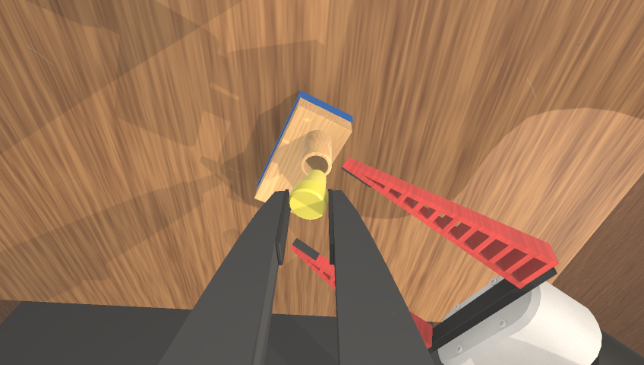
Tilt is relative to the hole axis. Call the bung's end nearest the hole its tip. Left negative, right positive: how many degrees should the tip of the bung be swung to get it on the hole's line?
-10°
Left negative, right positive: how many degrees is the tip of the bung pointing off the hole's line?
10°
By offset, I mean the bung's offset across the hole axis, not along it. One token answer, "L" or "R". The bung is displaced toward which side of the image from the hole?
R
